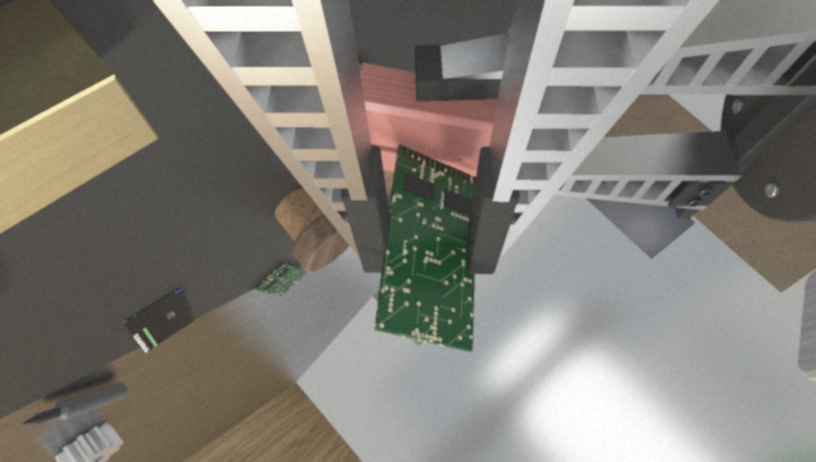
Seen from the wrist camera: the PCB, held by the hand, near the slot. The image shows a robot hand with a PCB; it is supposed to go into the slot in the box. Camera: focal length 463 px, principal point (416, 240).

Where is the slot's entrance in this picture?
(414, 153)
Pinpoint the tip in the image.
(439, 162)
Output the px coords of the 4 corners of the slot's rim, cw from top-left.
(366, 143), (461, 158), (459, 163), (365, 148)
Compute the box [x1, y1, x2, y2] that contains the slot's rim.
[365, 143, 461, 163]
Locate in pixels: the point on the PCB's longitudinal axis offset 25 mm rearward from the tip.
(433, 231)
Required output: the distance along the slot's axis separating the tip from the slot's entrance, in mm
1.8 mm
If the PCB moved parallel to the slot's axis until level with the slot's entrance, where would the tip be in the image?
(439, 157)
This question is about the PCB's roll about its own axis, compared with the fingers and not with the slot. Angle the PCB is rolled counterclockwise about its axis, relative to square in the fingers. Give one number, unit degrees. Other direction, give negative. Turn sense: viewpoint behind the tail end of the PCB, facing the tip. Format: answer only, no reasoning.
-31.3
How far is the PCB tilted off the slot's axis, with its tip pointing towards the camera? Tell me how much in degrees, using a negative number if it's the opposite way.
-0.8
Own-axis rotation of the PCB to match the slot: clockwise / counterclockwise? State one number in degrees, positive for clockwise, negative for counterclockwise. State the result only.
-17.5
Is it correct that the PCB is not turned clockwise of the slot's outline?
No
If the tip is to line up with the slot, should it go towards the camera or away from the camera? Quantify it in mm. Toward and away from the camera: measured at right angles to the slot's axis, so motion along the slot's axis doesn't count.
Towards, 1.7 mm
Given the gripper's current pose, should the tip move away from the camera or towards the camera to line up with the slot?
Towards
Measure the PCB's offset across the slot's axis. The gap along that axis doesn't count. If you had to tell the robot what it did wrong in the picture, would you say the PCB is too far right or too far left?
I'd say it's too far right.
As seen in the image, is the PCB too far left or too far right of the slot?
Too far right
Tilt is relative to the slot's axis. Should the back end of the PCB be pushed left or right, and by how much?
Right, 3.2°
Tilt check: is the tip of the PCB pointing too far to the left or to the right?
right
